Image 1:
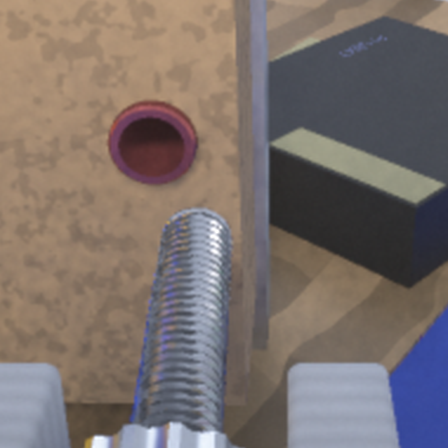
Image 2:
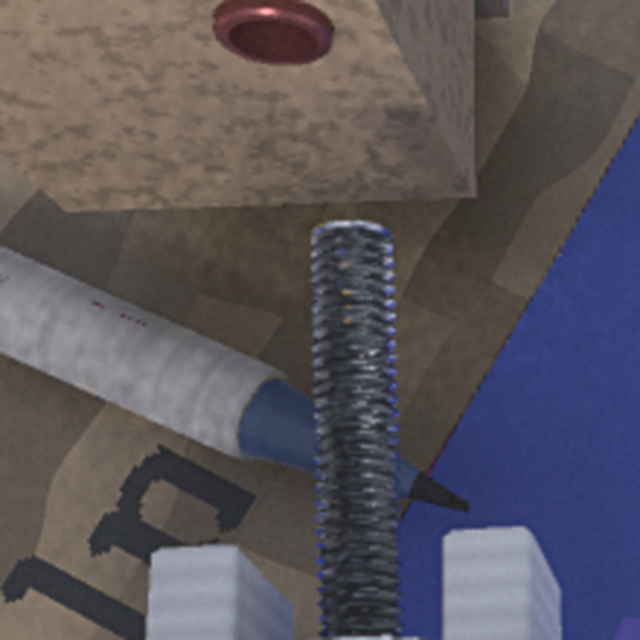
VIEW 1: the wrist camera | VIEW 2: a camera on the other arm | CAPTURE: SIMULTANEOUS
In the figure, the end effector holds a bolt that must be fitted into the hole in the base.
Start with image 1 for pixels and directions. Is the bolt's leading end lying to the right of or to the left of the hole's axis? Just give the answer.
Right

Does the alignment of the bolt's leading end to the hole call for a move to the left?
Yes

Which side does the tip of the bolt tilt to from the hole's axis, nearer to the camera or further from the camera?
Further
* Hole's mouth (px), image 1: x=151, y=147
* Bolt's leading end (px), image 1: x=197, y=237
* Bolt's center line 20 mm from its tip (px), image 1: x=185, y=345
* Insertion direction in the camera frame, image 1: [0.03, -0.63, 0.78]
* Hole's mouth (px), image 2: x=273, y=41
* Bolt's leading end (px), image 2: x=351, y=234
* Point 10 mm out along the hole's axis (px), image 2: x=272, y=134
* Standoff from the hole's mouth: 20.4 mm
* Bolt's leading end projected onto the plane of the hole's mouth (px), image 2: x=353, y=42
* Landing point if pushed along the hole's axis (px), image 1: x=212, y=152

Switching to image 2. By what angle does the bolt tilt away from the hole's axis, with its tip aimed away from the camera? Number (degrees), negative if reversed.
2

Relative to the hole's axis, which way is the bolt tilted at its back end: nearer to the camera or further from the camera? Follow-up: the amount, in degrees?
2° nearer
